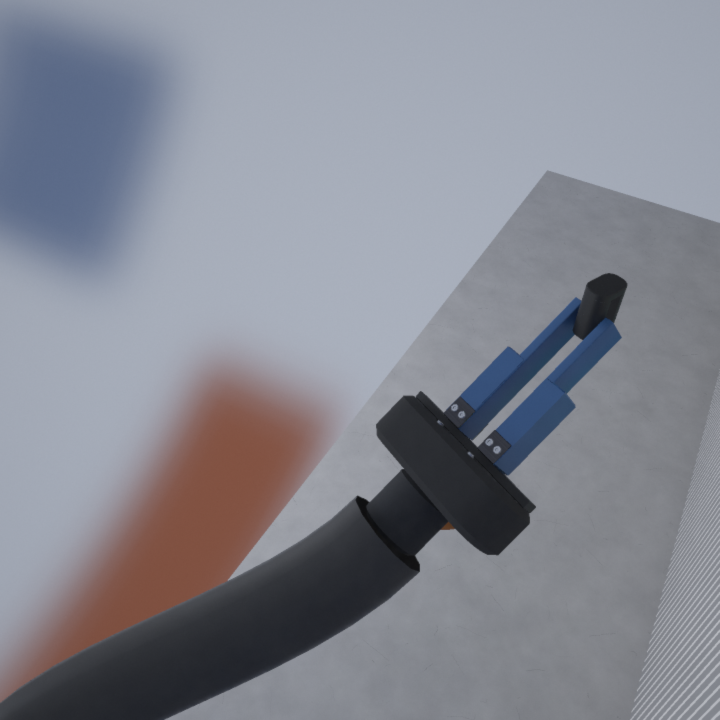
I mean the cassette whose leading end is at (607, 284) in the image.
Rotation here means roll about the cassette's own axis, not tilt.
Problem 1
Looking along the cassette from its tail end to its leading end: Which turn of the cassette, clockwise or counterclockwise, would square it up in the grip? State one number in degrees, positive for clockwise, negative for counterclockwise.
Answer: -7
